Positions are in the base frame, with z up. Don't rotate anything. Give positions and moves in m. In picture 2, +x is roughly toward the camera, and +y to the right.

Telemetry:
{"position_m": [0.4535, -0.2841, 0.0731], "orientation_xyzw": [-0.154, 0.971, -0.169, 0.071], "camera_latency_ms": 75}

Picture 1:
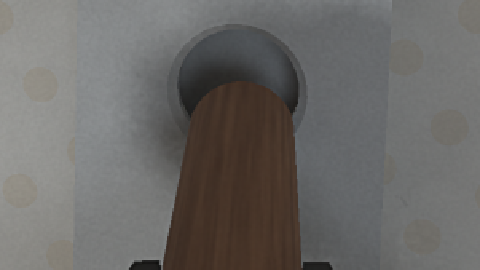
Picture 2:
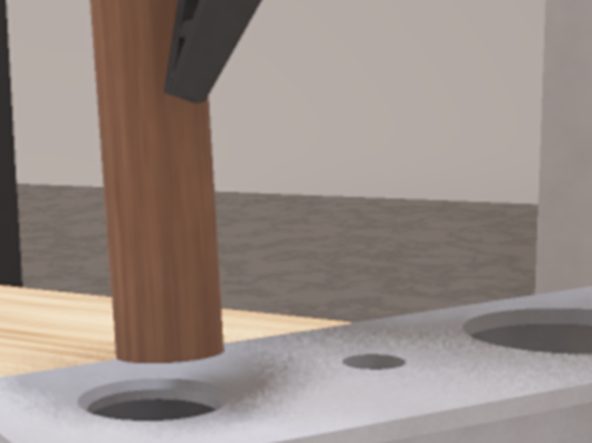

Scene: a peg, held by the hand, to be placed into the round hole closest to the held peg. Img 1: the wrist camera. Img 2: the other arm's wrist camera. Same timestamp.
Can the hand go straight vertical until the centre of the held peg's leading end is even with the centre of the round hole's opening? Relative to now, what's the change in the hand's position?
[0.0000, 0.0000, -0.0072]
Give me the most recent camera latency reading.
75 ms
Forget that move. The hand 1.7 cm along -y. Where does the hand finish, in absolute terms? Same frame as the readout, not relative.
[0.4535, -0.3011, 0.0731]
